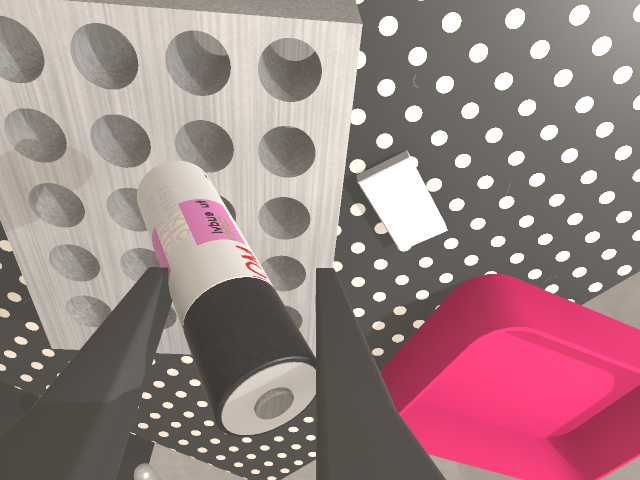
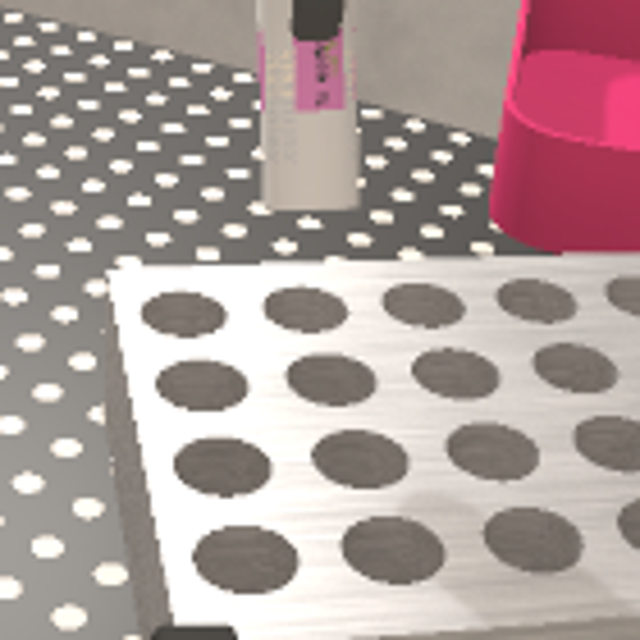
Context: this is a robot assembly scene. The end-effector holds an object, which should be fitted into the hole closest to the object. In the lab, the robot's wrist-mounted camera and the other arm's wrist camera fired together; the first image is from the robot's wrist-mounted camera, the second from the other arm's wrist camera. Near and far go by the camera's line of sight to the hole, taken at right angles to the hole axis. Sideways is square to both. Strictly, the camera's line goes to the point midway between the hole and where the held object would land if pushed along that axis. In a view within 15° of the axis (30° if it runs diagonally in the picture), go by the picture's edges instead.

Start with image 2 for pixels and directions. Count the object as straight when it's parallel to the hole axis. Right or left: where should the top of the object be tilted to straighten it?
right
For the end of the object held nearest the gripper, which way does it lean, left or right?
left
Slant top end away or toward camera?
toward
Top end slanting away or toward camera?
away
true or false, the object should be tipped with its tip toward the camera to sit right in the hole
false
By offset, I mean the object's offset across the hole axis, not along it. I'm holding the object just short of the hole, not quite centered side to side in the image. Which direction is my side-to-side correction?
Rightward.
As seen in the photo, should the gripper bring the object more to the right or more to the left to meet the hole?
It should bring it more to the right.
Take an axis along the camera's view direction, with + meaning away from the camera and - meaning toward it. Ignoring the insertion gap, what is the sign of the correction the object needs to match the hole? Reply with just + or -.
+
